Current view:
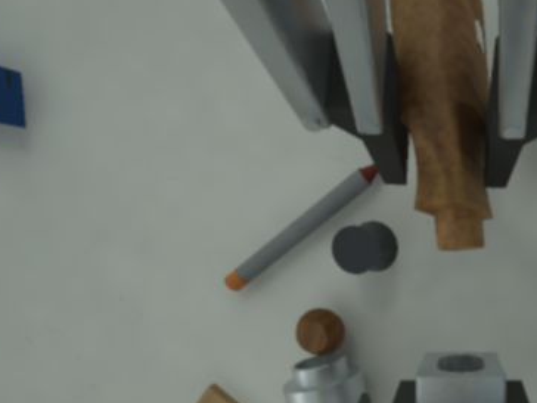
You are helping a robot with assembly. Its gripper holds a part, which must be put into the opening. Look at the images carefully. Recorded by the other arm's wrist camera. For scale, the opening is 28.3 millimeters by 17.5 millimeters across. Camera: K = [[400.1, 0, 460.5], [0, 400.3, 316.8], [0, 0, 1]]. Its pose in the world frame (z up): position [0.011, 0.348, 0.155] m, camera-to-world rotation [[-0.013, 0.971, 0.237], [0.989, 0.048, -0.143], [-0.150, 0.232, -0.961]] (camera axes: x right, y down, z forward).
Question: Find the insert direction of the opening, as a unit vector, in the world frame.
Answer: [0.99, 0.03, 0.12]
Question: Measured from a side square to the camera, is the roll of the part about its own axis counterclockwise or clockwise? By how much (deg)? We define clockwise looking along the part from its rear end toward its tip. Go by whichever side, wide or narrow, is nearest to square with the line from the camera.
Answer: 14.0° clockwise
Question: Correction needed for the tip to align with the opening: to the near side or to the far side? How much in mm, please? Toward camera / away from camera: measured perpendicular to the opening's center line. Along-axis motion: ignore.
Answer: Can't tell exactly from this view: somewhere between 4 mm to the far side and 15 mm to the far side. A closer look or another angle would help.
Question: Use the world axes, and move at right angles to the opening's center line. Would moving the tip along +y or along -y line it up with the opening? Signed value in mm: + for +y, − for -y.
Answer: -1
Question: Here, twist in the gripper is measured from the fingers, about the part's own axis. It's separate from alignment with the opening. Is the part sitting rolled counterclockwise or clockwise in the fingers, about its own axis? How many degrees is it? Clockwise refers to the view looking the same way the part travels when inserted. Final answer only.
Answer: 14.4° clockwise
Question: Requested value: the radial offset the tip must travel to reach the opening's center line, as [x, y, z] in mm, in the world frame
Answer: [0.7, -1.3, -5.9]
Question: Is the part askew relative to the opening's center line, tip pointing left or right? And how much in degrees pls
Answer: 5.1° right
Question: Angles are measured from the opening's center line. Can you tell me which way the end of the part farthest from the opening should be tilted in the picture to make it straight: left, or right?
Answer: Right
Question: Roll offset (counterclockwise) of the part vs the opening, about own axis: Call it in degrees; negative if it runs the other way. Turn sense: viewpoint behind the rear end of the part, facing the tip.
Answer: -14.4
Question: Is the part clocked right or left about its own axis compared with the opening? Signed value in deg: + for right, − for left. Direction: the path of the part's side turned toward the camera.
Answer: -14.4
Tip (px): x=462, y=248
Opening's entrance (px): x=461, y=362
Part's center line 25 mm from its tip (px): x=455, y=174
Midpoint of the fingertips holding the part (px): x=446, y=156
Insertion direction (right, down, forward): [0.00, 0.99, 0.12]
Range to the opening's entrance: 15.1 cm
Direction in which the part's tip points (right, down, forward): [0.09, 0.99, 0.12]
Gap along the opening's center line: 42 mm
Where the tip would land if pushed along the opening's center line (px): x=462, y=366
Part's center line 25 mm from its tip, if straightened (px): x=462, y=174
